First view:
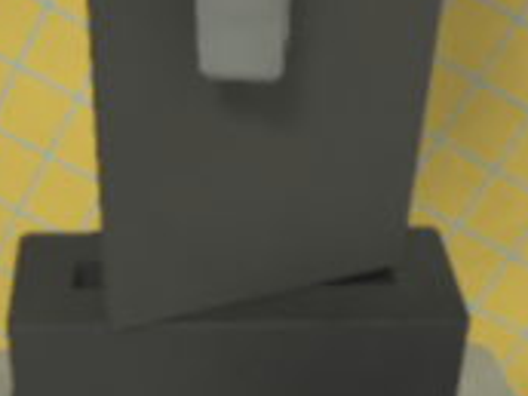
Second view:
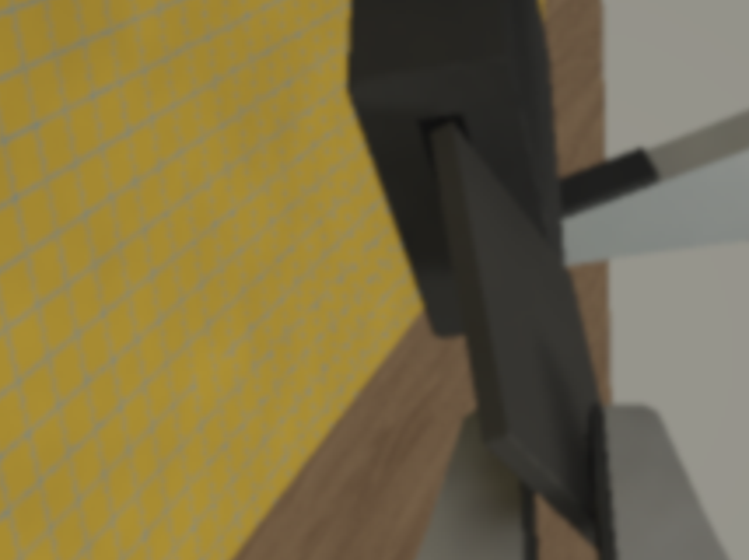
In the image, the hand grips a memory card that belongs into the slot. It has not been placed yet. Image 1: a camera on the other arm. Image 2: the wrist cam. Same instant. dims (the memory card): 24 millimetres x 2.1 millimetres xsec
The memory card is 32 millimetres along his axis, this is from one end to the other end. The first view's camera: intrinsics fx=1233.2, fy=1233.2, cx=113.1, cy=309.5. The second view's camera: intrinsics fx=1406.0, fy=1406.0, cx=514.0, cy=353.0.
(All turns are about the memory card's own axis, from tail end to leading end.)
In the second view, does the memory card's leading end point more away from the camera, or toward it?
Away
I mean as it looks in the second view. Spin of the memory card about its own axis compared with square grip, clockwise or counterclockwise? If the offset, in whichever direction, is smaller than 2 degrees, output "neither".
Counterclockwise
